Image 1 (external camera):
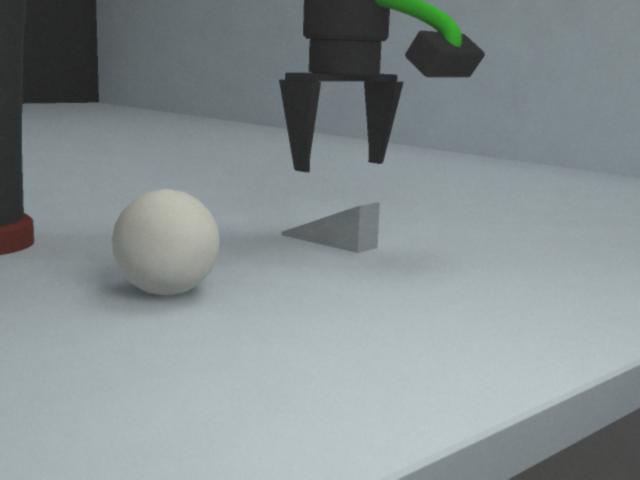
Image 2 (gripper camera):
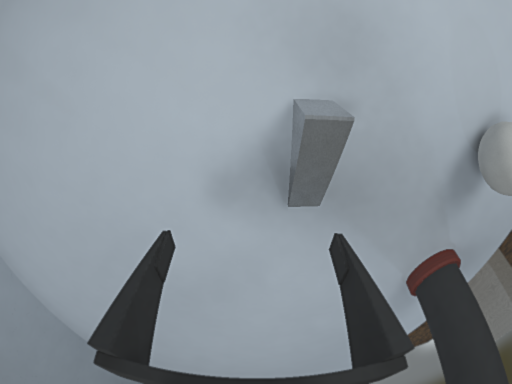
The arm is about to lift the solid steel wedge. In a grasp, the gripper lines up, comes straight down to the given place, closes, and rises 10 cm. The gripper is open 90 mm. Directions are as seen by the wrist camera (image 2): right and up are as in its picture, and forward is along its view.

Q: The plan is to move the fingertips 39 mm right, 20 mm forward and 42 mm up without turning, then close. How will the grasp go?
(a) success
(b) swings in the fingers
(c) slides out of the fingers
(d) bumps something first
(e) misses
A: a

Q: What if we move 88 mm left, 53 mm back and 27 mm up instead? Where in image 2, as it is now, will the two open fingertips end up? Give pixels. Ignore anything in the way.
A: (5, 191) and (126, 195)

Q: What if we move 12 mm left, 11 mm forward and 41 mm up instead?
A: (161, 169) and (308, 170)
